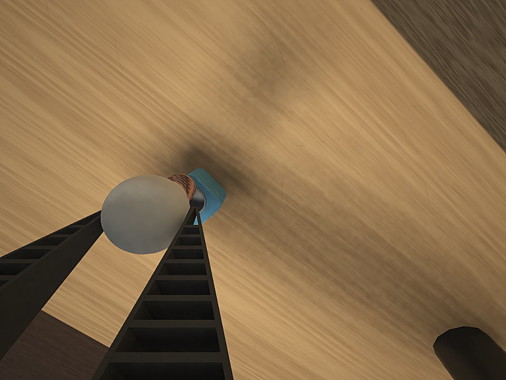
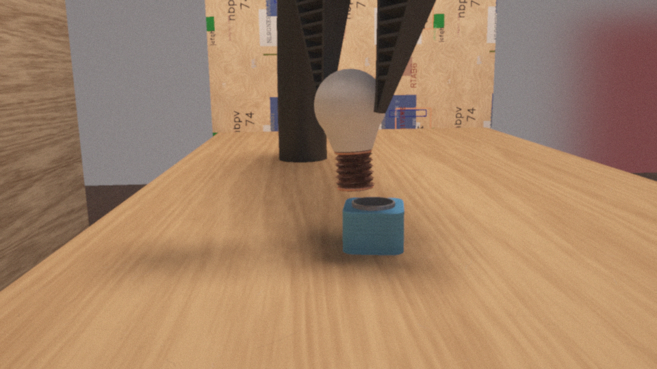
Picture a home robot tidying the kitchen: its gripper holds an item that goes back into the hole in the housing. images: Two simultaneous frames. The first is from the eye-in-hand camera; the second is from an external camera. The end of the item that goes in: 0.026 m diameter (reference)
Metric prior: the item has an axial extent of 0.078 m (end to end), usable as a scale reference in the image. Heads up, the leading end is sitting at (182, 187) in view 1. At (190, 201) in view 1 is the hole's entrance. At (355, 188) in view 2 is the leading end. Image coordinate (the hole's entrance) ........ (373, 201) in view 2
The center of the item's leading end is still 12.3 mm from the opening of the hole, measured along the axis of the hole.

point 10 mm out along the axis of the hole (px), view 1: (186, 205)
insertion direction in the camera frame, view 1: [0.07, -0.32, 0.95]
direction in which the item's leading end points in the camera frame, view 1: [0.00, -0.30, 0.95]
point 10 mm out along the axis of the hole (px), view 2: (373, 187)
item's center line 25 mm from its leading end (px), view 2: (353, 151)
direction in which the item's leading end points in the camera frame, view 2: [0.07, 0.98, 0.16]
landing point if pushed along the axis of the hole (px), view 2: (355, 205)
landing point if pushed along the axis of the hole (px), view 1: (187, 183)

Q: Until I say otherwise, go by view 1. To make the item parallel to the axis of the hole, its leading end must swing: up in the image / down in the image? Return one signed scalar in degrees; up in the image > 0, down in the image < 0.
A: +1

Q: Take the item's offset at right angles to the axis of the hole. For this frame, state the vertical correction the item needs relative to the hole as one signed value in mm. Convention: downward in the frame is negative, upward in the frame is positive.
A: -18.0 mm

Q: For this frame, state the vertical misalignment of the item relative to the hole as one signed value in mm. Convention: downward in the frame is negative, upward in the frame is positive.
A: +18.0 mm

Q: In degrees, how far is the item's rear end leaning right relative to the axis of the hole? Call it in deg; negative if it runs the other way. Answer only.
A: +4

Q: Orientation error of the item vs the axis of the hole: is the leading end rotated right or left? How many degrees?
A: 4° left
